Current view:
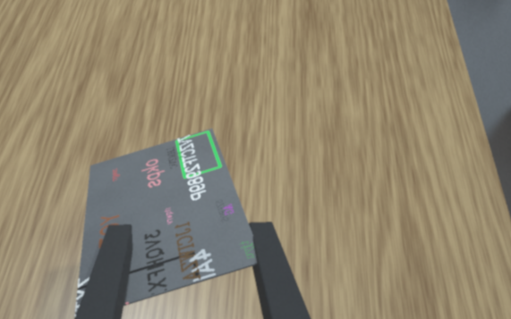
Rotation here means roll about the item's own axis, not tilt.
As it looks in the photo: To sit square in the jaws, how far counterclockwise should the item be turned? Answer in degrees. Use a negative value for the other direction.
-14.6
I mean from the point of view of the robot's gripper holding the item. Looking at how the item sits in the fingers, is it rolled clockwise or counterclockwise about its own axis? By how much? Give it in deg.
Counterclockwise, 14.6°
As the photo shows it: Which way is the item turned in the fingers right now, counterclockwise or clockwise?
Counterclockwise
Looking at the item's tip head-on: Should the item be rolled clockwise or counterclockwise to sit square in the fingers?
Counterclockwise
